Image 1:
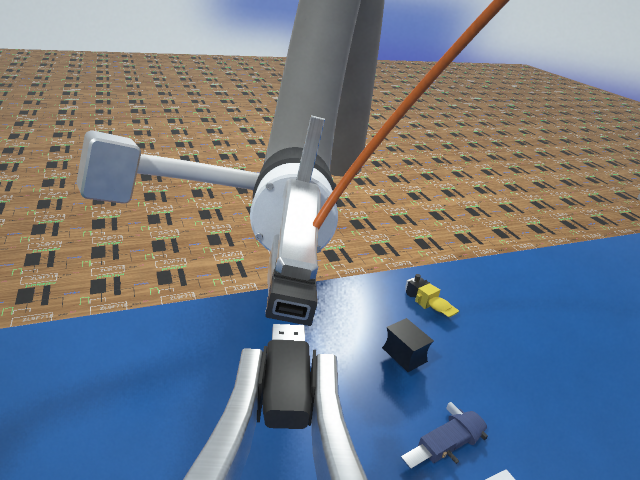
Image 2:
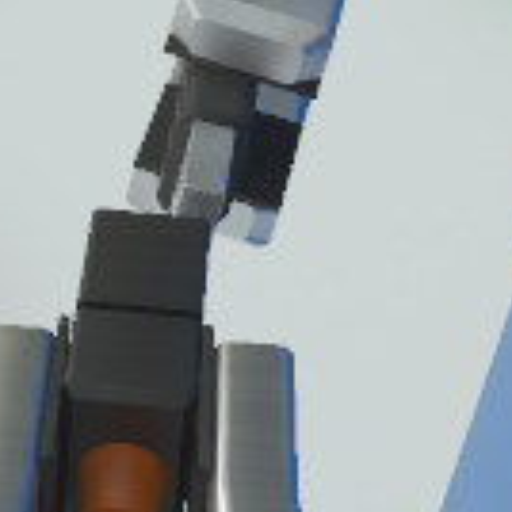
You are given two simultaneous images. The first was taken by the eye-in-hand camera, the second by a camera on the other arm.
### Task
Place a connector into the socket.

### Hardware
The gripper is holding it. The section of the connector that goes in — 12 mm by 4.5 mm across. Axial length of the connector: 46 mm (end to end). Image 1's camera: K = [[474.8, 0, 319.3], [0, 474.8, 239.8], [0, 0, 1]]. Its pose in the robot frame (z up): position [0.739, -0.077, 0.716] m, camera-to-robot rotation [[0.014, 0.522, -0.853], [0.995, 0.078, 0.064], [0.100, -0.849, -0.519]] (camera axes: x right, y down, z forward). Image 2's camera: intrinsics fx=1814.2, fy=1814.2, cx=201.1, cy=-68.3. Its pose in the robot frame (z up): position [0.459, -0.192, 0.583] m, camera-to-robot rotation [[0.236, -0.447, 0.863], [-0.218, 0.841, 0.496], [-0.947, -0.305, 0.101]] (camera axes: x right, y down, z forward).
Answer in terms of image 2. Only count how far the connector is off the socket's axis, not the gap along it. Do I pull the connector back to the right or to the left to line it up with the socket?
left

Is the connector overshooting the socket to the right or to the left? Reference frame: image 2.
right

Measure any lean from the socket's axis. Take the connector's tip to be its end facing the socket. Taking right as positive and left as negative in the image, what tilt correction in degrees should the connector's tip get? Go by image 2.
3°

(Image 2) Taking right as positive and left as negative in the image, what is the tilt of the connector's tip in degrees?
-3°

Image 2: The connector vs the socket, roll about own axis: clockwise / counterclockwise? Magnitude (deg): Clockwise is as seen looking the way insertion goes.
8 deg counterclockwise
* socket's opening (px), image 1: (291, 309)
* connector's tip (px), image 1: (288, 329)
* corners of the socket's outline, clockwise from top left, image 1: (277, 301), (307, 307), (305, 317), (274, 311)
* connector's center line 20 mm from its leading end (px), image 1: (287, 363)
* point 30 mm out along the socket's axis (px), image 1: (289, 353)
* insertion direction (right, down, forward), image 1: [-0.03, -0.36, 0.93]
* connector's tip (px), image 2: (190, 236)
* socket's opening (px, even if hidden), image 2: (145, 289)
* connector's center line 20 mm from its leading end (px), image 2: (210, 126)
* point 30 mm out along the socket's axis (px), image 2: (168, 109)
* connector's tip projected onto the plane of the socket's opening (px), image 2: (185, 292)
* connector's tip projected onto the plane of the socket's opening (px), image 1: (289, 317)
